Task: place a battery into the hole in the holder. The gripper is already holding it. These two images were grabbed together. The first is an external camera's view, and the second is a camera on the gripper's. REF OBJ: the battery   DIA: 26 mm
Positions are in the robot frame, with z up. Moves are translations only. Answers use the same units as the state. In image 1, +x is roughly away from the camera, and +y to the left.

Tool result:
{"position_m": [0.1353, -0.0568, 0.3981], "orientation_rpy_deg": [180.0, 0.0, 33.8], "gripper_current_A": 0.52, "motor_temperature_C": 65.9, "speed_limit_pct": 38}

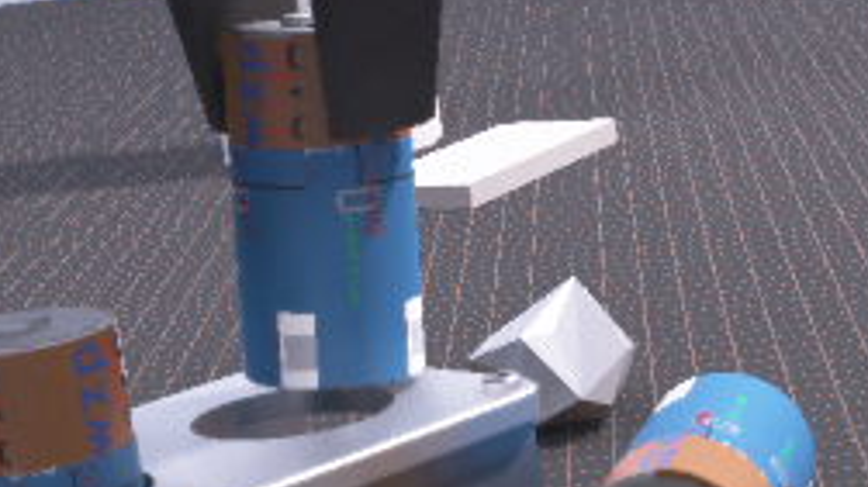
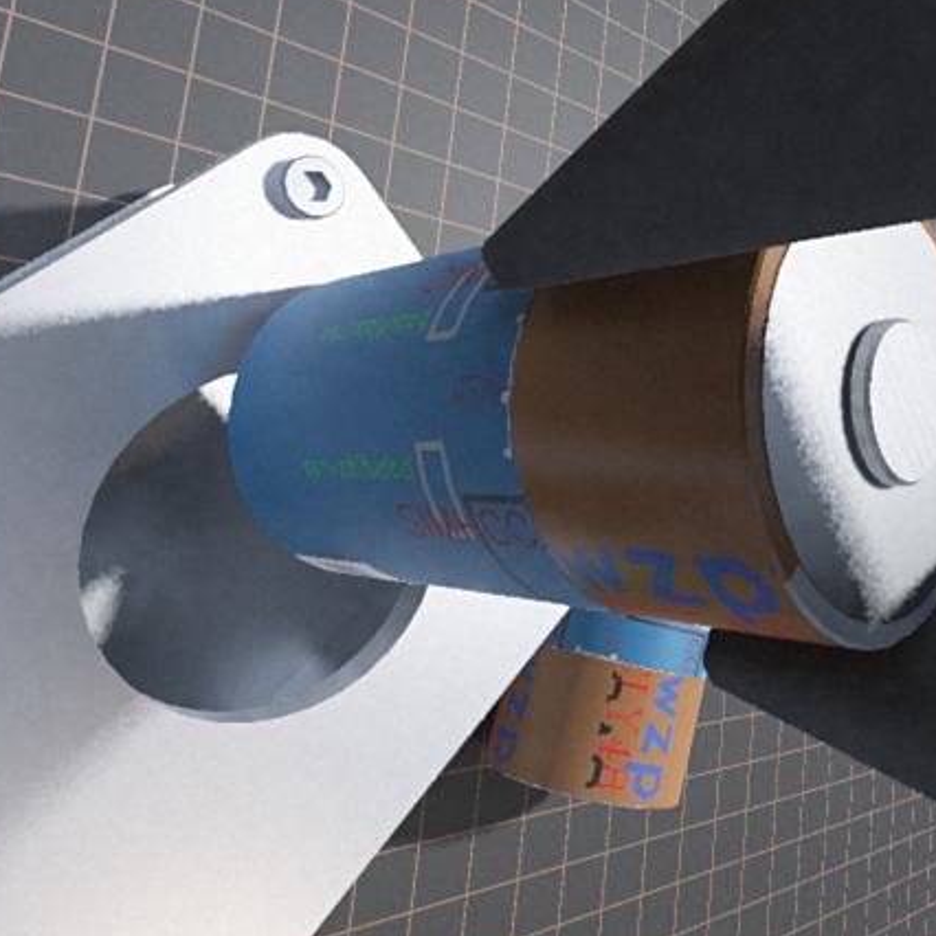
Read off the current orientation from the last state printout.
[180.0, 0.0, 33.8]
